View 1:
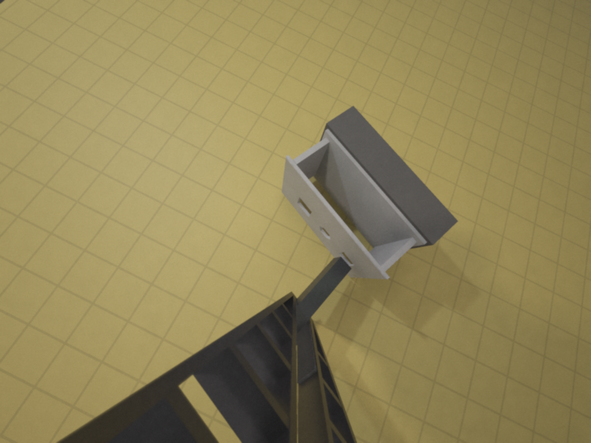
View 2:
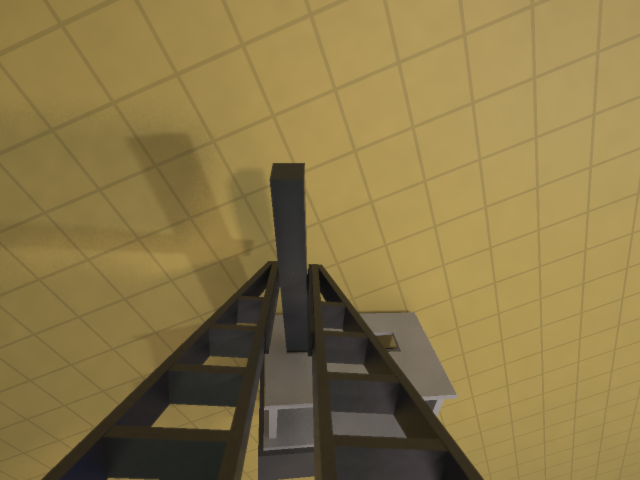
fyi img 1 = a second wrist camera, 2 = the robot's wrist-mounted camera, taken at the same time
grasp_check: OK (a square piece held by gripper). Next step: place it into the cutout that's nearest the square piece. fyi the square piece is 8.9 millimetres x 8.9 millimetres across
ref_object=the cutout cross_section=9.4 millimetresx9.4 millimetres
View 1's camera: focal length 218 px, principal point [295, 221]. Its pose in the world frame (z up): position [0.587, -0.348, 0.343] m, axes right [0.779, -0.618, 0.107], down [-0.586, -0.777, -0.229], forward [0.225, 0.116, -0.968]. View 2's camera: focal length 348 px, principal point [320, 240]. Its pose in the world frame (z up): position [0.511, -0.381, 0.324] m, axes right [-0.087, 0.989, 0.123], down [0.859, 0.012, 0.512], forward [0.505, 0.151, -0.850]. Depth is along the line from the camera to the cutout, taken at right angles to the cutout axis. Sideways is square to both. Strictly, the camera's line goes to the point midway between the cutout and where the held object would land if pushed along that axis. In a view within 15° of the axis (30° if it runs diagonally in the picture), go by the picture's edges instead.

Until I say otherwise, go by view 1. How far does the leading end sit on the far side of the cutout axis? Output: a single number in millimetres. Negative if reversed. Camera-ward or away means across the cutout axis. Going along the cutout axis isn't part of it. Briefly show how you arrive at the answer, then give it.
View 1: leading end at [342, 263], cutout at [346, 259]
View 2: leading end at [297, 340], cutout at [297, 344]
Let g be the gap along the axis, d the offset away from view 1's camera, and s the offset downward in view 1
s ≈ 0.2 mm
In view 1 it looks 3.1 mm out along the axis: 0.96 g + 0.29 d = 3.1
In view 2 it looks 1.5 mm out along the axis: 0.68 g + 0.7 d - 0.21 s = 1.5
Solving: g = 3.6 mm, d = -1.3 mm
Final answer: -1.3
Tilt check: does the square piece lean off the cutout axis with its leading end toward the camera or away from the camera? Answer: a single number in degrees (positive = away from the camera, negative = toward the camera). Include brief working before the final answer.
If it were straight, the square piece would be seen about 74° from end-on
It's seen about 66° from end-on
Its tail end leans 74 - 66 = 8° toward the camera, so its leading end points away from the camera
Final answer: 8
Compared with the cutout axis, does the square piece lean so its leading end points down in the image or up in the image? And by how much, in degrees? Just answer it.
up, 7°
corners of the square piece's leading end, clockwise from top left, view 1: [333, 258], [341, 256], [351, 268], [343, 269]
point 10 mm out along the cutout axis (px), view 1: [333, 270]
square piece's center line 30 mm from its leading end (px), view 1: [307, 303]
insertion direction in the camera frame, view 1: [0.78, -0.59, 0.22]
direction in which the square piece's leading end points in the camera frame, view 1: [0.68, -0.61, 0.39]
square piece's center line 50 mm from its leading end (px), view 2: [292, 252]
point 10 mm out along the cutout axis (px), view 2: [298, 327]
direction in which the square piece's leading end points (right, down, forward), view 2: [-0.01, 0.76, 0.65]
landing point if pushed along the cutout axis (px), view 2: [297, 347]
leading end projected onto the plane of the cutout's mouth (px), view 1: [346, 259]
